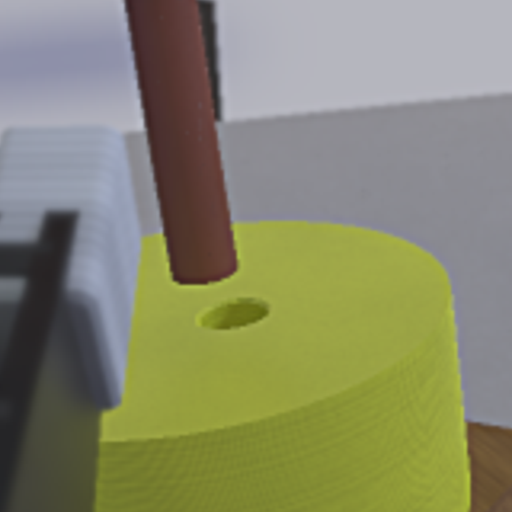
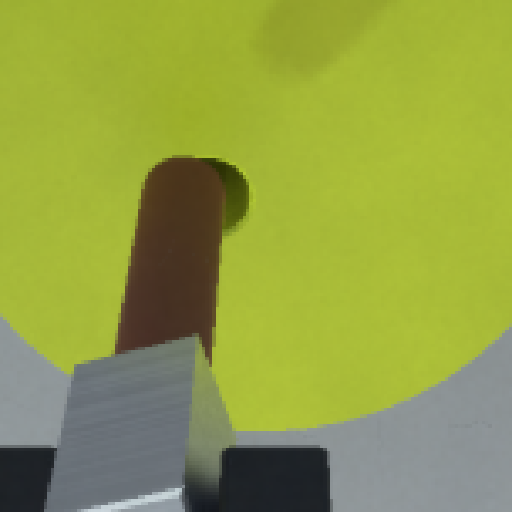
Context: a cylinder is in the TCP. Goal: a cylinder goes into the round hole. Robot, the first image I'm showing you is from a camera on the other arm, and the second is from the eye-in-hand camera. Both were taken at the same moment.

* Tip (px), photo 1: (204, 271)
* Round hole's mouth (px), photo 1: (233, 313)
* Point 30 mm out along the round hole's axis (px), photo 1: (206, 148)
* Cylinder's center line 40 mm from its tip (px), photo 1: (166, 39)
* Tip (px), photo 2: (183, 194)
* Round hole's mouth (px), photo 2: (208, 198)
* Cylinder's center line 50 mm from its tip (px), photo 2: (157, 398)
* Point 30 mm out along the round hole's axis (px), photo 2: (202, 307)
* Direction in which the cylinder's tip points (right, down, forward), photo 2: [0.02, -0.61, 0.79]
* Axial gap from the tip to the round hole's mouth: 10.6 mm
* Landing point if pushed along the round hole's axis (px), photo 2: (186, 159)
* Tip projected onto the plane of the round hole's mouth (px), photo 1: (214, 329)
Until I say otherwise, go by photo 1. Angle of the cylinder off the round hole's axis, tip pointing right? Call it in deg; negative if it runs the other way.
0
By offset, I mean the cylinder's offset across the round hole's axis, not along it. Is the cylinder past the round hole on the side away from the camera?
No
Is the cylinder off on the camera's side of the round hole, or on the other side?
the camera's side
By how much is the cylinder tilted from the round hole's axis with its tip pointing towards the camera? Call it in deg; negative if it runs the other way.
-1
